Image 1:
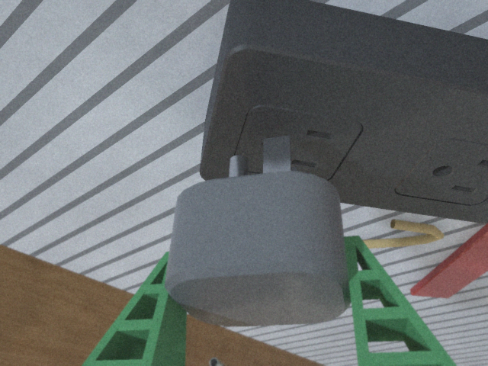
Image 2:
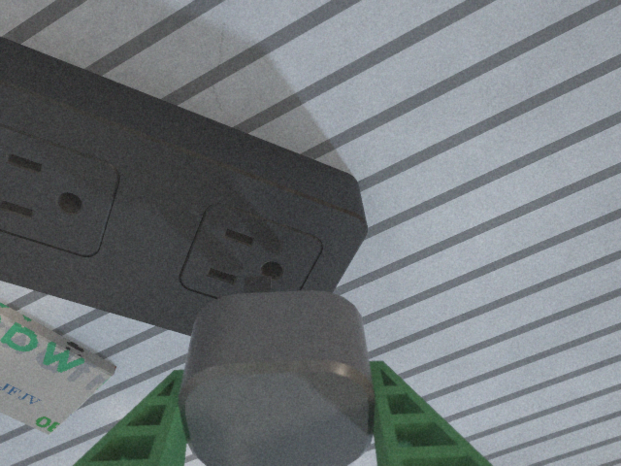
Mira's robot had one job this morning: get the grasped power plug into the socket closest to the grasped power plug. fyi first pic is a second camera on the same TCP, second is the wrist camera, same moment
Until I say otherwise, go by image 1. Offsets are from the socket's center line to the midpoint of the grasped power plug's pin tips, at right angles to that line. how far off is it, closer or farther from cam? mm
closer, 4.6 mm
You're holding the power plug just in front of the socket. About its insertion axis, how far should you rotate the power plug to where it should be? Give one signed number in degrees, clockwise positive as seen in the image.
+26°
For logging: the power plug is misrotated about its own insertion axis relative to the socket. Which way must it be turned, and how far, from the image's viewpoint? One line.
clockwise 26 degrees
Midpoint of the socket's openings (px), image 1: (293, 147)
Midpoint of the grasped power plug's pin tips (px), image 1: (261, 156)
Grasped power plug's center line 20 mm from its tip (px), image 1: (260, 225)
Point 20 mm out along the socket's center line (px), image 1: (296, 211)
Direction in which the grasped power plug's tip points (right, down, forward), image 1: [0.03, -0.82, 0.57]
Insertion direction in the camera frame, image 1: [0.03, -0.82, 0.57]
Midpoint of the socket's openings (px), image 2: (249, 263)
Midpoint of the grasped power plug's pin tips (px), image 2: (281, 297)
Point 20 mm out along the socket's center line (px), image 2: (244, 317)
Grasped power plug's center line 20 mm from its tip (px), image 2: (280, 356)
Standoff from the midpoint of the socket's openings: 6.4 mm
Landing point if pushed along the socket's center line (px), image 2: (281, 281)
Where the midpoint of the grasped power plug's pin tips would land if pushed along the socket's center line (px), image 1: (261, 137)
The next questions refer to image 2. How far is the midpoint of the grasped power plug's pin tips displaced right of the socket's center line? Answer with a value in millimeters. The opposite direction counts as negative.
8.3
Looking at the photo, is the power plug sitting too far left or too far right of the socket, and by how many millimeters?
Too far right, 8.3 mm
